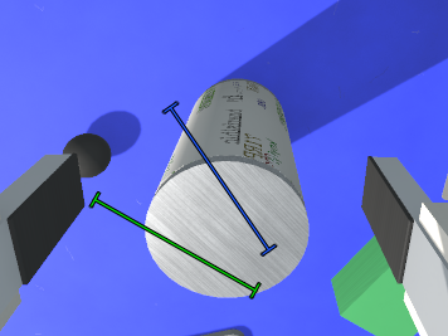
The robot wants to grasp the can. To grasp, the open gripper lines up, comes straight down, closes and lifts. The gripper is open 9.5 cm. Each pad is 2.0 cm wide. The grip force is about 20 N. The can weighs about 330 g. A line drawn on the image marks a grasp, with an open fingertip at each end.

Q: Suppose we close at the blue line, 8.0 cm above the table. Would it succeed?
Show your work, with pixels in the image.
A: Open fingertips: (170, 107) and (268, 250)
Way in: clear.
The fingers overlap it by 4.2 cm from their tips.
Width at the pads: 6.5 cm
Once gripped, the pads press on it head-on.
Weight: about 330 g
Center of mass: (234, 164), 0.5 cm horizontally from the middle of where it's gripped
The pads can hold that.
Answer: Yes.
